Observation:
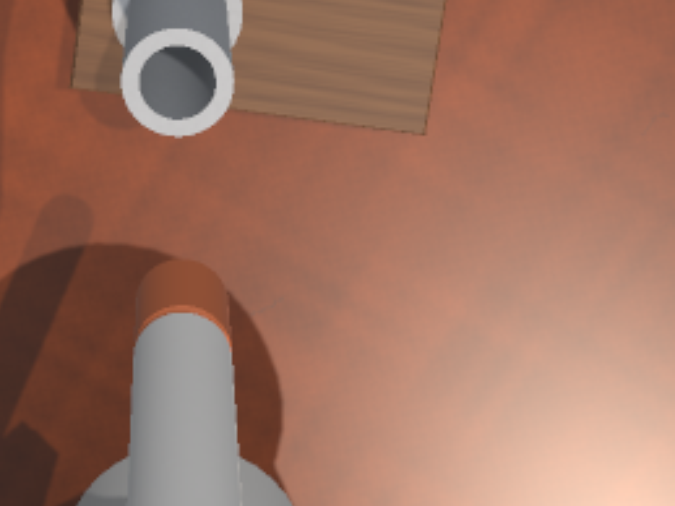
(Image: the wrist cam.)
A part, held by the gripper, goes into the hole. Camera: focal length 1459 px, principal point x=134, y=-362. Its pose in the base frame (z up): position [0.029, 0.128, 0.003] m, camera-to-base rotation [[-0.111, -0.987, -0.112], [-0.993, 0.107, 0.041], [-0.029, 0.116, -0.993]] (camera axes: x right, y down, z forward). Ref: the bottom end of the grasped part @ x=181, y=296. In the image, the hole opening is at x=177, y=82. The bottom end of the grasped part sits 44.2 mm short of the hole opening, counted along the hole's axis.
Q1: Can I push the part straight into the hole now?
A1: Yes. It's lined up and straight, so push it straight in.
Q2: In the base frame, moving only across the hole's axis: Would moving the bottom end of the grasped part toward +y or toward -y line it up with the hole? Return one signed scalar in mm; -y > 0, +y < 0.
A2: -0.4
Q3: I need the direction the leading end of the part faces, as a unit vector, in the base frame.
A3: [0.00, 0.00, -1.00]
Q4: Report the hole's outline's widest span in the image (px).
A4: 77 px
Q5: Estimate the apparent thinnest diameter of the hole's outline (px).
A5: 74 px
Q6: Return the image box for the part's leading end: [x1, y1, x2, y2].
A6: [147, 263, 216, 328]
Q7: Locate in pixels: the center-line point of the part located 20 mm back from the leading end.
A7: x=183, y=452
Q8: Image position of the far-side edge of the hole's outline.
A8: x=177, y=119
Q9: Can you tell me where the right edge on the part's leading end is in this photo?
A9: x=216, y=296
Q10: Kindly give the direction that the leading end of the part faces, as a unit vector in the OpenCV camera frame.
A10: [0.03, -0.11, 0.99]
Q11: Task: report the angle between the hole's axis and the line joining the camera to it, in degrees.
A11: 24 degrees
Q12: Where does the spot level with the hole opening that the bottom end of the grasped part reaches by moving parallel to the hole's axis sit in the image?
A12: x=180, y=80
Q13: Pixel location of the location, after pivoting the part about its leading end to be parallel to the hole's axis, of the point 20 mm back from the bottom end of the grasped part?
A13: x=183, y=452
